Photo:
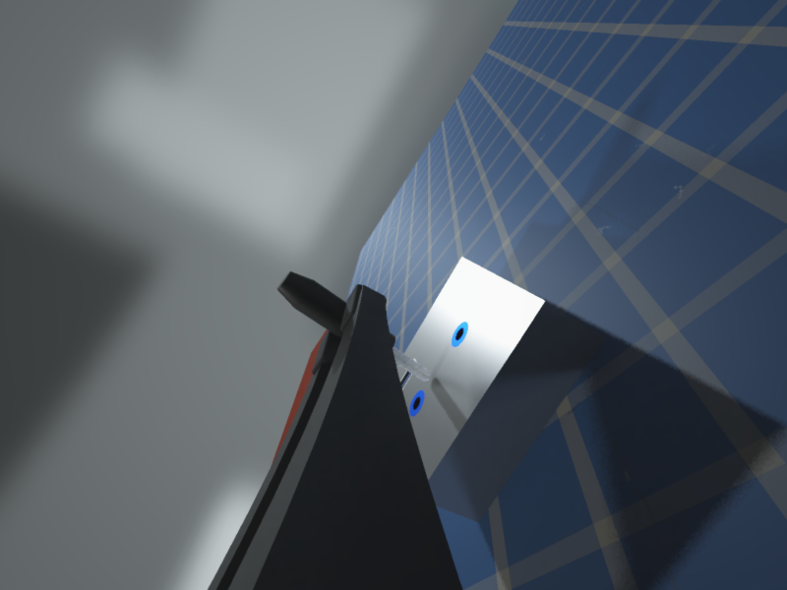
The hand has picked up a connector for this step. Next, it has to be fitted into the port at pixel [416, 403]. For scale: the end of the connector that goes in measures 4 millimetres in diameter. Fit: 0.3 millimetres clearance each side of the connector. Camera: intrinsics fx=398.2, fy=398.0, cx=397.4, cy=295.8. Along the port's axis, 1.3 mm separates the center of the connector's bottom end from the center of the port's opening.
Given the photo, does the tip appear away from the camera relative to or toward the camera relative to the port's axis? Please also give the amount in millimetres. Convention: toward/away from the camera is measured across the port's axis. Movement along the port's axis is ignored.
toward, 2.7 mm

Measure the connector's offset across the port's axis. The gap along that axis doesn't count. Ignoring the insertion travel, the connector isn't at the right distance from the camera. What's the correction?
Move it farther from the camera.

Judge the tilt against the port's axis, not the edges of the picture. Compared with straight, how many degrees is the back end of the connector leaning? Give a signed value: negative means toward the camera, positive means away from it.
-5°

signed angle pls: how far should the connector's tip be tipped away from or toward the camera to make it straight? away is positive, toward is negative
-5°

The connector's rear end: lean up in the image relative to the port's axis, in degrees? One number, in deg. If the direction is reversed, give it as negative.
+7

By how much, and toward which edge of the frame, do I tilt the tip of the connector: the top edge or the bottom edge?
7° toward the top edge

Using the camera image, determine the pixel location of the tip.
(427, 377)

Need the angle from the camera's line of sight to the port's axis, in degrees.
67°

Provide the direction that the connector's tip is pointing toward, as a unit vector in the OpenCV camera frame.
[0.77, 0.56, 0.31]

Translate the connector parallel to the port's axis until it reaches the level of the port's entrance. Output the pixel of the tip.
(431, 378)

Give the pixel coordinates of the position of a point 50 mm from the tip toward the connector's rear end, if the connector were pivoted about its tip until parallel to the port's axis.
(287, 309)

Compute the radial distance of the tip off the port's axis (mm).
9.6 mm
